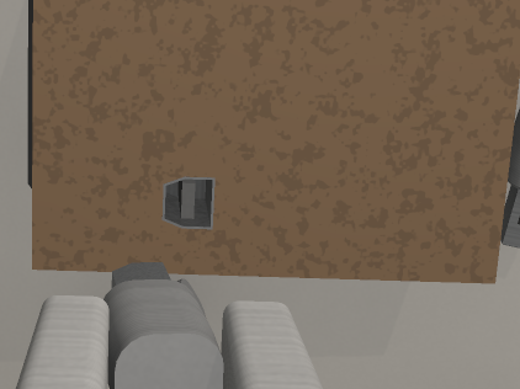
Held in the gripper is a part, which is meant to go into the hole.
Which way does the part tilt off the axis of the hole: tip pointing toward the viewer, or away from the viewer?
away
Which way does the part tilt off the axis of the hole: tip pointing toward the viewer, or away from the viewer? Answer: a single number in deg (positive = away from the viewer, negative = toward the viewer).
8
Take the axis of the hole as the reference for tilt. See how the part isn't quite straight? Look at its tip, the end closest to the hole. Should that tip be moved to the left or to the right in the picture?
Right
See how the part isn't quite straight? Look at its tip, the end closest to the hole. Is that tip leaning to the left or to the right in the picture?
Left
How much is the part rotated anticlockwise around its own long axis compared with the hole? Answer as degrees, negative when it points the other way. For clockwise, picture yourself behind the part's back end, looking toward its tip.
0
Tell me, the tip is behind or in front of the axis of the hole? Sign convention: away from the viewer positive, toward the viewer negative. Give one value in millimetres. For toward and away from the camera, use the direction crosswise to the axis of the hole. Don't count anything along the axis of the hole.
2.3
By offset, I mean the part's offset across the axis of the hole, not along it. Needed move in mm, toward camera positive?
2.3 mm
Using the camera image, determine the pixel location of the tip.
[136, 289]
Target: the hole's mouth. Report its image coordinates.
[188, 202]
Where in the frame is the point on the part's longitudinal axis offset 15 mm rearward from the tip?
[151, 331]
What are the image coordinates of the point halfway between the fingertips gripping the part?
[163, 370]
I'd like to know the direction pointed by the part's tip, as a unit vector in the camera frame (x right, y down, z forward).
[-0.10, -0.07, 0.99]
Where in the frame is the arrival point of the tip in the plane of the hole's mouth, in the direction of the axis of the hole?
[136, 218]
